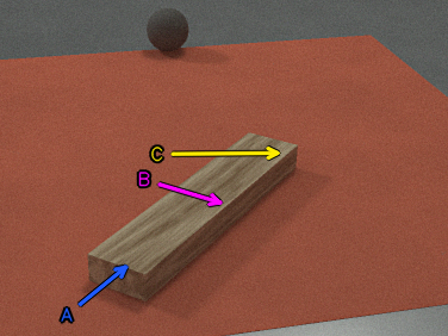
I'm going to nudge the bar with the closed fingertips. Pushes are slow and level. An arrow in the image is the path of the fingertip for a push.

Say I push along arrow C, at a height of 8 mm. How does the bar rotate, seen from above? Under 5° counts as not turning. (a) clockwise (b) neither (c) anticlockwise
a
